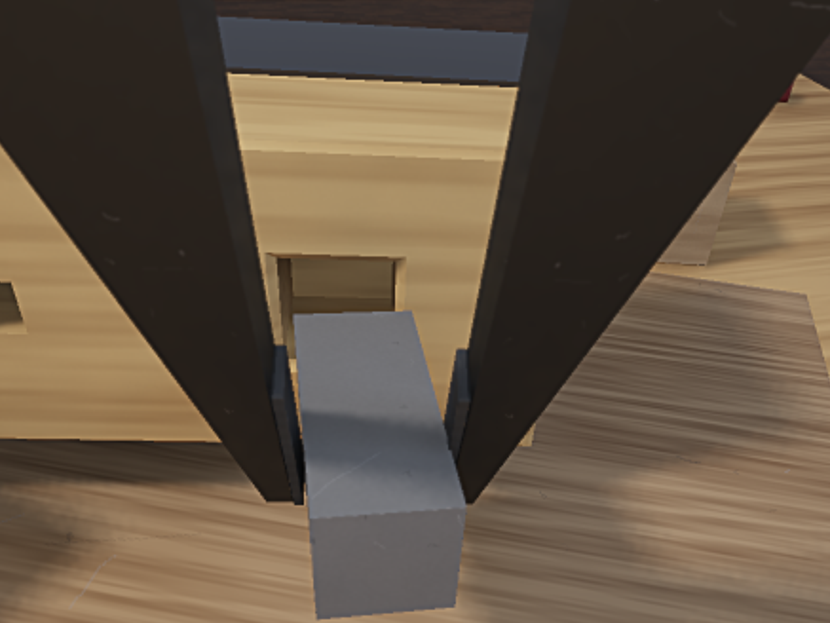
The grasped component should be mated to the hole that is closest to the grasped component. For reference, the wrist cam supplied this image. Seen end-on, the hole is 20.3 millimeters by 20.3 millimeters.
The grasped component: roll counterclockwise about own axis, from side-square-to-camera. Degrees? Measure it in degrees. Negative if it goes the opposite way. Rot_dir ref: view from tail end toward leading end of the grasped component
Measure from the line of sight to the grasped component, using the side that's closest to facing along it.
-8
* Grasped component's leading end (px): [353, 362]
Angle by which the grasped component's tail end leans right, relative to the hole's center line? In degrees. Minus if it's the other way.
7
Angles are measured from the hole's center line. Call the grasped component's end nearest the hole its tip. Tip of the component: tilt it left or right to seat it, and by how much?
Right by 7°
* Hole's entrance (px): [337, 317]
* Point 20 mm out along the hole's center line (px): [333, 383]
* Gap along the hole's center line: 8.6 mm
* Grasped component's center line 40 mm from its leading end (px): [380, 523]
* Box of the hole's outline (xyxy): [275, 262, 396, 366]
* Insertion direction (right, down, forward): [-0.05, -0.69, 0.72]
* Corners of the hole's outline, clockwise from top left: [275, 262], [396, 266], [393, 366], [283, 364]
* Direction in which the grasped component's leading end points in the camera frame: [-0.17, -0.69, 0.71]
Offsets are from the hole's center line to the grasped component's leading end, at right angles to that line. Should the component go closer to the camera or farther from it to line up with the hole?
Closer
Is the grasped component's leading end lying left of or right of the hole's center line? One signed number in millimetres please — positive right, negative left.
3.2
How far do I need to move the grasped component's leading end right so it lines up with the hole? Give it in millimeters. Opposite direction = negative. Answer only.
-3.2
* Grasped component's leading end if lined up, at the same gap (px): [335, 344]
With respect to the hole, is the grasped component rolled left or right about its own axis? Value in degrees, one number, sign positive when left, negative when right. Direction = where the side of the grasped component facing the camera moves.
0
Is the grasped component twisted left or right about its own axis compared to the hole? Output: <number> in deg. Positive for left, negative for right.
0
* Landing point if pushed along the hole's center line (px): [354, 335]
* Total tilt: 7°
